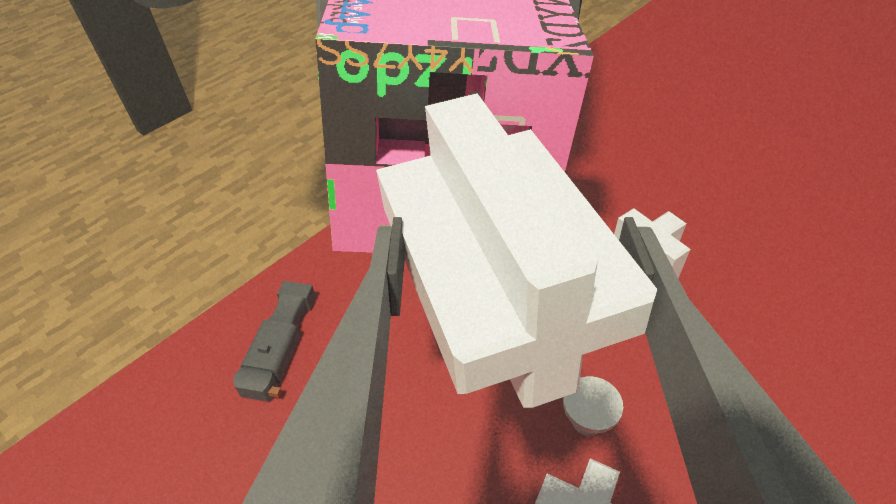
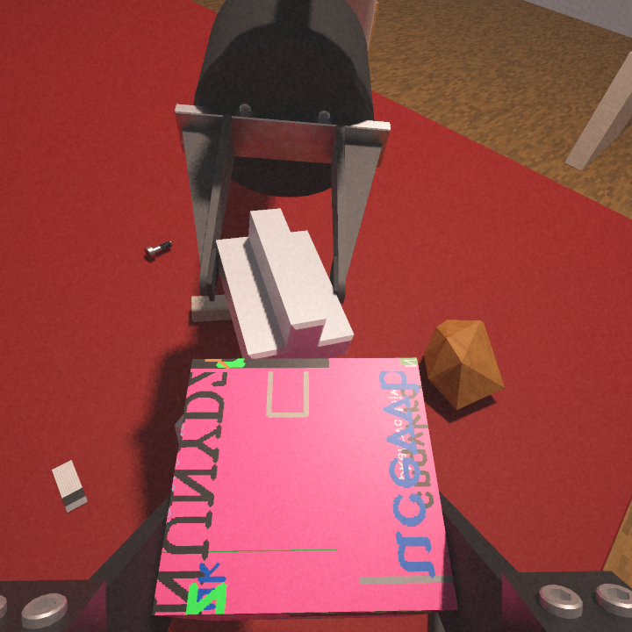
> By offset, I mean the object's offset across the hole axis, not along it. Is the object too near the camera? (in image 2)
Yes

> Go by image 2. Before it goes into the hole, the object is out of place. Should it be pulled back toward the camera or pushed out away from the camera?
Pushed out

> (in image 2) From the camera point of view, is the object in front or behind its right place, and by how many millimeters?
In front, 2.6 mm

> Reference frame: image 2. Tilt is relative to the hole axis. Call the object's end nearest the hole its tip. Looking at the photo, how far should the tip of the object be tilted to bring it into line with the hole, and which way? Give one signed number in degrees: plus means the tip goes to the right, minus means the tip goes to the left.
-17°

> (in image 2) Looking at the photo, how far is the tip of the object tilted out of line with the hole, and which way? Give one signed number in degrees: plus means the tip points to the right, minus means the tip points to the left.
17°
